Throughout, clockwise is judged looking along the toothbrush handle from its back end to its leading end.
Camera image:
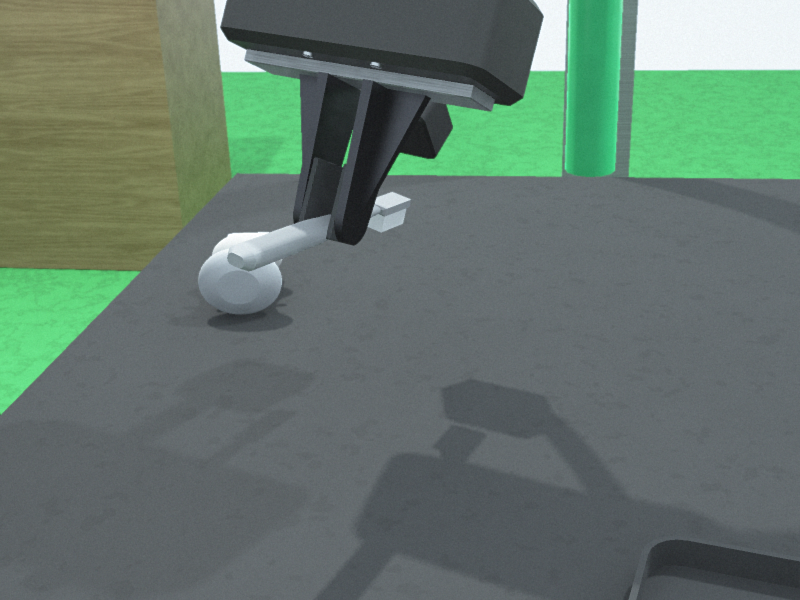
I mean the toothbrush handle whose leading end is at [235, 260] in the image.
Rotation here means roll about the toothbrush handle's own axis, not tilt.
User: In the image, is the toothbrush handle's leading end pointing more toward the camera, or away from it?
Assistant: toward

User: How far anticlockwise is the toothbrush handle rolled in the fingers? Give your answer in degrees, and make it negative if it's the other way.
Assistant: 9

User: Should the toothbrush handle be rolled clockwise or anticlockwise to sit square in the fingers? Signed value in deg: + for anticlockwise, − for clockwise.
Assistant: -9
